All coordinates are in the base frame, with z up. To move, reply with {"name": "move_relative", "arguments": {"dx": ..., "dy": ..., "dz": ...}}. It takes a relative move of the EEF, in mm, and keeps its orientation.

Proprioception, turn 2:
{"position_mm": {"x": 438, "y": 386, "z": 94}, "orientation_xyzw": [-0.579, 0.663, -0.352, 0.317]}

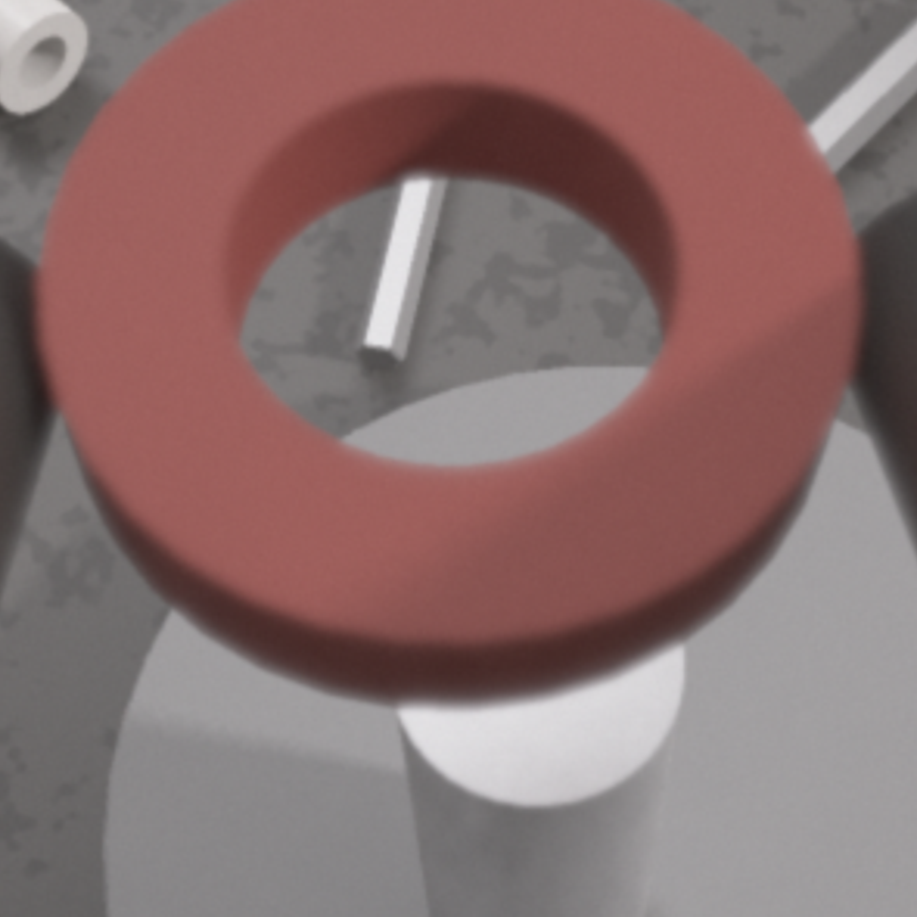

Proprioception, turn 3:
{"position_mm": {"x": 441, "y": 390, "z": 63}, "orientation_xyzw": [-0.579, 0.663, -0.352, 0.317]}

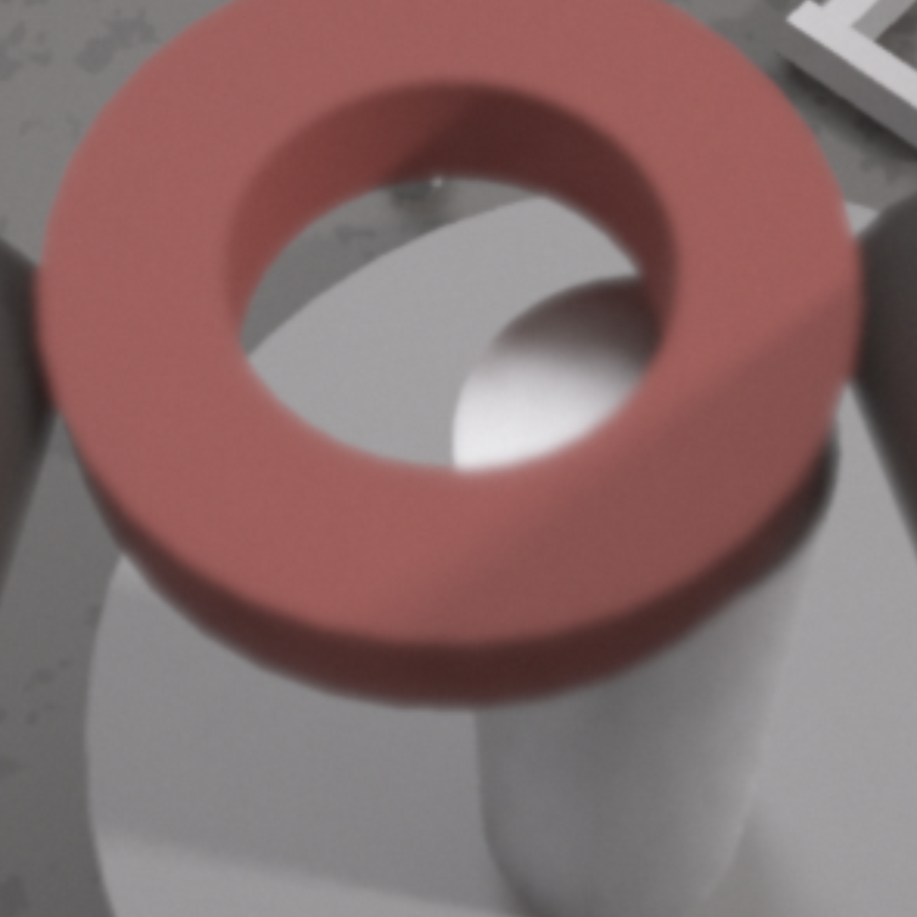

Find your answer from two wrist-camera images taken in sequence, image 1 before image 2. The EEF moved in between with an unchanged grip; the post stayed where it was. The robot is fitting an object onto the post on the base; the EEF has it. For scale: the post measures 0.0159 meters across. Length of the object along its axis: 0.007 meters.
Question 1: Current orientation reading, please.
[-0.579, 0.663, -0.352, 0.317]
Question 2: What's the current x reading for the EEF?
441 mm
